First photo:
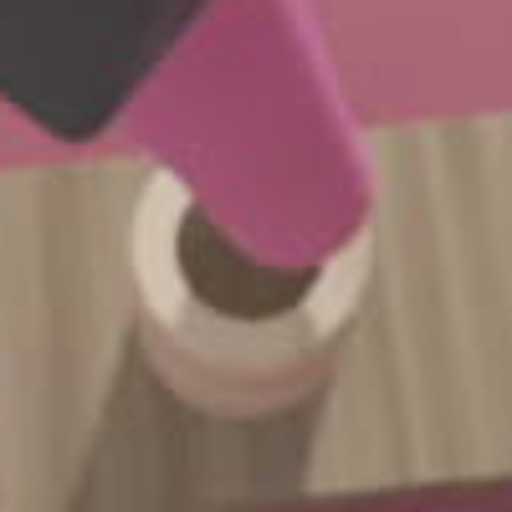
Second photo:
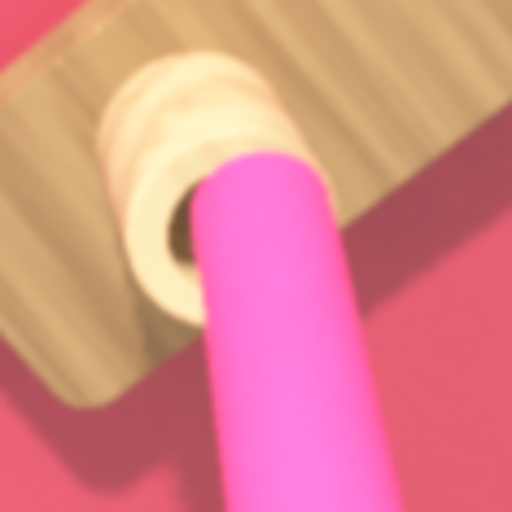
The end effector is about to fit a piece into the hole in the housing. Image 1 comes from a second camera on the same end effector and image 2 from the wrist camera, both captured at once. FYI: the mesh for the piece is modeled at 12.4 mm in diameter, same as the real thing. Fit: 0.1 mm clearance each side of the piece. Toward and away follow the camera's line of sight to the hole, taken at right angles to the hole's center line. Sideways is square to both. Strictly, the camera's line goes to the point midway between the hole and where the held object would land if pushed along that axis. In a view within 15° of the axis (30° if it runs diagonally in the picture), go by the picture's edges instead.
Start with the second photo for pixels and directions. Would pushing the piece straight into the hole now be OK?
No. Tilt the piece's rear end 7° right and 6° towards the camera, pivoting on its tip. Shift the piece 3.0 mm left and 3.1 mm away from the camera. Then push it straight in.
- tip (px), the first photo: (293,191)
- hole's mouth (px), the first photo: (250,246)
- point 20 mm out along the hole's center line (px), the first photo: (257,187)
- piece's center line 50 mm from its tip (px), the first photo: (210,61)
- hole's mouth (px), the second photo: (233,231)
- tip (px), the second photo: (260,213)
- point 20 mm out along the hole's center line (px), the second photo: (268,304)
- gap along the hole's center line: 7.3 mm
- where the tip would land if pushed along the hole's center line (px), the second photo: (248,189)
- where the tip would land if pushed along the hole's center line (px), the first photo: (289,212)
